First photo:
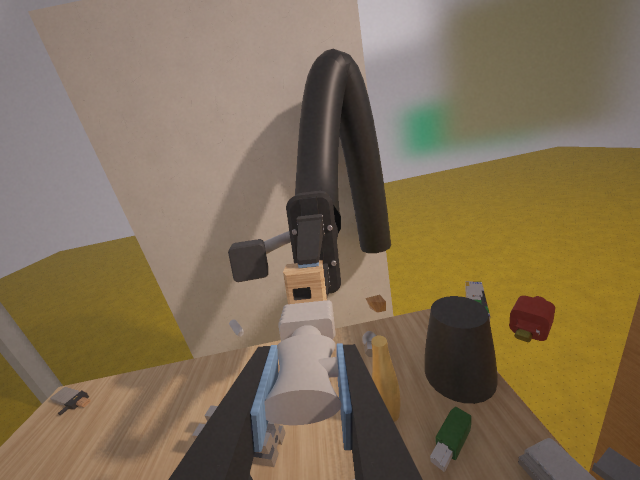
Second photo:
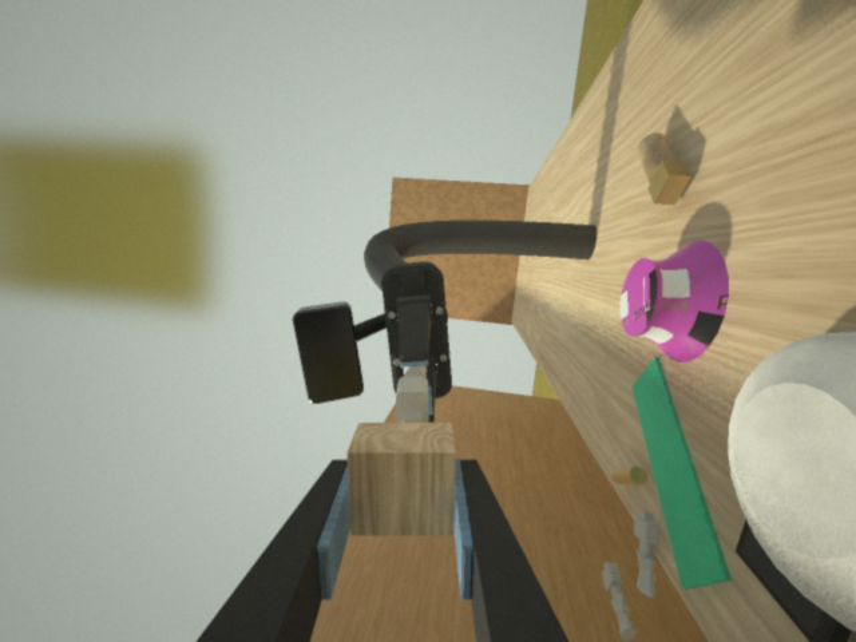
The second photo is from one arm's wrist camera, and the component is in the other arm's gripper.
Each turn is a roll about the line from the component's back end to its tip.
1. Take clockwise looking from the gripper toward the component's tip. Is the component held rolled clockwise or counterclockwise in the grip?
counterclockwise
